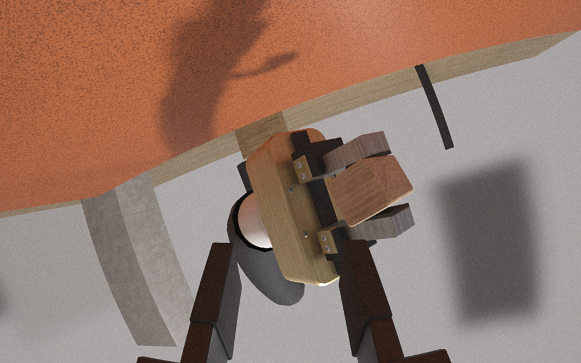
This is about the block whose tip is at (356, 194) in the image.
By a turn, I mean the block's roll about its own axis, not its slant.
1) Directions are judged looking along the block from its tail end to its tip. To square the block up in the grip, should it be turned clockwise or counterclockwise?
Counterclockwise

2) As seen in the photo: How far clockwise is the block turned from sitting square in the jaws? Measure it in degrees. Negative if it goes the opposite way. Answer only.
-13

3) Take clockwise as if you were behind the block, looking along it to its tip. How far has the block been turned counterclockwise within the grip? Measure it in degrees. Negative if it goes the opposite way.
-13

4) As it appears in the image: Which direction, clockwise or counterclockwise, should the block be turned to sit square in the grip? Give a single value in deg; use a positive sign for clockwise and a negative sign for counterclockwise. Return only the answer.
13
